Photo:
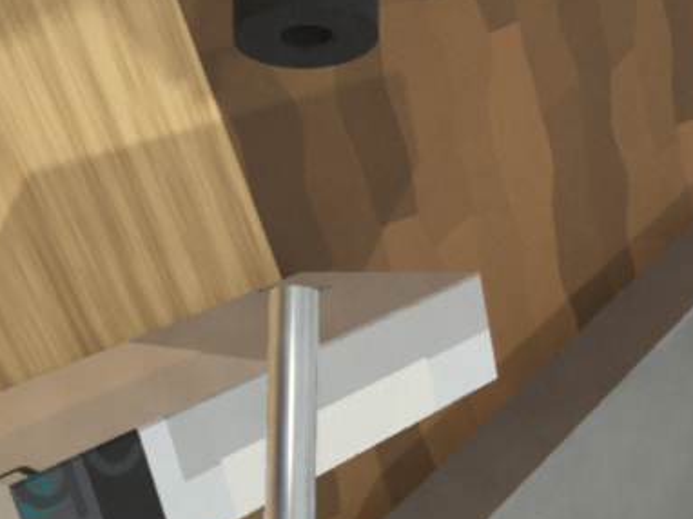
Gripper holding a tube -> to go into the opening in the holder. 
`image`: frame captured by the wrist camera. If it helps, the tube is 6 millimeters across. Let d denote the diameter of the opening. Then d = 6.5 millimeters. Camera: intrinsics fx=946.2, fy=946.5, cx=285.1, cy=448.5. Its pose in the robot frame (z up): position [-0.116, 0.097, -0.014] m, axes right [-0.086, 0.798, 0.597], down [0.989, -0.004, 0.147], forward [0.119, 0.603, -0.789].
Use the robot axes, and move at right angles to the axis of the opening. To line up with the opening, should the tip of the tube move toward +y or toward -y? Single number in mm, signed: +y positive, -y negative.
0.6
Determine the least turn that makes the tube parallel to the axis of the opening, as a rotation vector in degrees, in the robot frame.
[-1, 2, 4]
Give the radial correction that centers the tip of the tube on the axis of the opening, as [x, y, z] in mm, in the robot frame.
[-0.3, 0.6, 2.0]
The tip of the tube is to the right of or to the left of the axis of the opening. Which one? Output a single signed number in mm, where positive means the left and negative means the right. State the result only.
1.7
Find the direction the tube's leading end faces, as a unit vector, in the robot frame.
[-0.98, 0.06, -0.19]
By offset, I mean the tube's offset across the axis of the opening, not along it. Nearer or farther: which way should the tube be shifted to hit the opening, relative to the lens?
Nearer
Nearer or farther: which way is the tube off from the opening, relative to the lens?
Farther
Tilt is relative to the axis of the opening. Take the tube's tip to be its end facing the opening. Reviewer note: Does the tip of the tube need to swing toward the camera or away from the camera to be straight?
The tip needs to swing 3.9° toward the camera.
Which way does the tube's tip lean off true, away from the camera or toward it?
Away
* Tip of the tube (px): (294, 292)
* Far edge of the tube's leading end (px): (294, 297)
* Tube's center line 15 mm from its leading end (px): (291, 415)
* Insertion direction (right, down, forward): [-0.01, -1.00, 0.01]
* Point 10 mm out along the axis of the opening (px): (306, 122)
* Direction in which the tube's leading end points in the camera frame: [0.02, -1.00, 0.07]
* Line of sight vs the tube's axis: 76.4°
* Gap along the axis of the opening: 30.0 mm
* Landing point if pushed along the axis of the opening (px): (291, 43)
